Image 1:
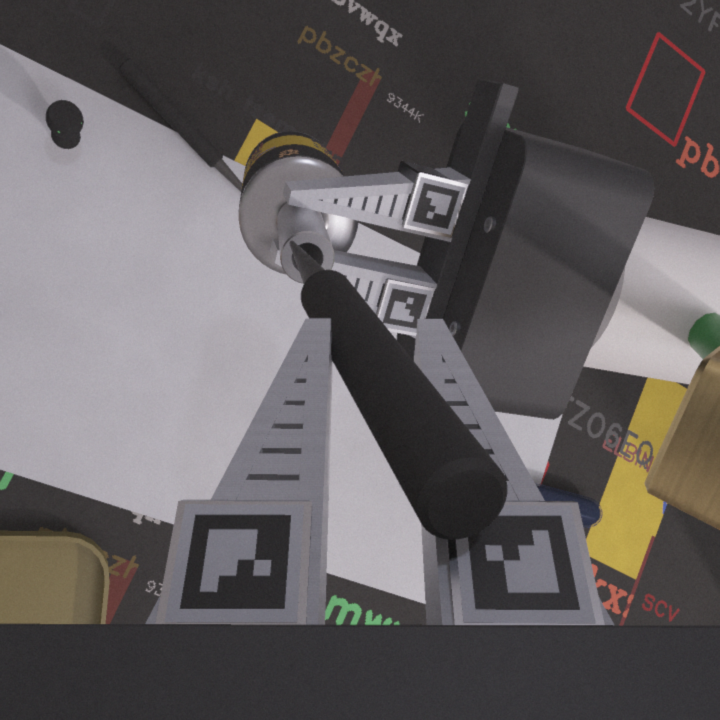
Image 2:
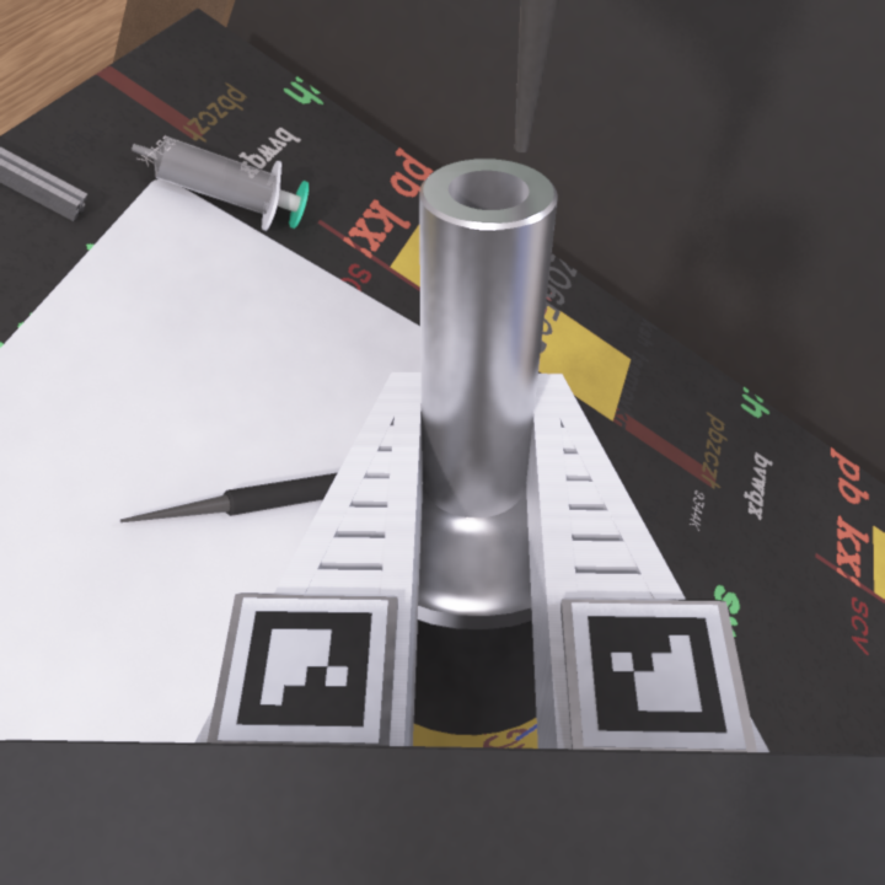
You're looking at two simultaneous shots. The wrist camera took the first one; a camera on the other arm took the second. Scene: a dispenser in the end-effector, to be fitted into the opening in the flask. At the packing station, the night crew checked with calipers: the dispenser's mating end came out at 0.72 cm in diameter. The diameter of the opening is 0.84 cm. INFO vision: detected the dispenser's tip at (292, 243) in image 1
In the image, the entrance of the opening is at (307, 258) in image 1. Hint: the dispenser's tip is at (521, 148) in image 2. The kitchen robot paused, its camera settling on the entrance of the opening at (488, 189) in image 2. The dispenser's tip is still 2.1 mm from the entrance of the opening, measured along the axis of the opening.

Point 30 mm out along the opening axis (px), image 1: (314, 293)
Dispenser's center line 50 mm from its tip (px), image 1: (333, 305)
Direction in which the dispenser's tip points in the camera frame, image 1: [-0.25, -0.39, 0.89]
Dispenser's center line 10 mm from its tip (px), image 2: (532, 58)
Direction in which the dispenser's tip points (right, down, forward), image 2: [-0.04, 0.62, 0.78]
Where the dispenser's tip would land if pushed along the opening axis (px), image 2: (519, 167)
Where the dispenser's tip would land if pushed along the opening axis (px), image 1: (291, 241)
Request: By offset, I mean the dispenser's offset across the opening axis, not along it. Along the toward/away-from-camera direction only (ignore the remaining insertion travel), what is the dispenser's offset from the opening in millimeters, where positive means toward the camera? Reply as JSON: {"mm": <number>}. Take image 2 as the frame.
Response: {"mm": -5.3}
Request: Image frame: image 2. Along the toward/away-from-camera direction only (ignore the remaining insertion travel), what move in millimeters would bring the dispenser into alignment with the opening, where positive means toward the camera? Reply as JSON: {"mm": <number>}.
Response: {"mm": 5.3}
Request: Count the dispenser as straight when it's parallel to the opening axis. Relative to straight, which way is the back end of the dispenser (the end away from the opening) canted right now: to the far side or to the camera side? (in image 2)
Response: Camera side
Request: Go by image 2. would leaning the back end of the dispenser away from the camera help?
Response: yes
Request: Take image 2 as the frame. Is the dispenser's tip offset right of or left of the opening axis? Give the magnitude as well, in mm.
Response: Right, 3.2 mm
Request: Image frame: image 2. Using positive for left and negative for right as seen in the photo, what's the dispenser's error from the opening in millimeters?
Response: -3.2 mm
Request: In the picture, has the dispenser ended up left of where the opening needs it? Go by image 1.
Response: Yes
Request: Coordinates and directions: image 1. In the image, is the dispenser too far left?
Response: Yes
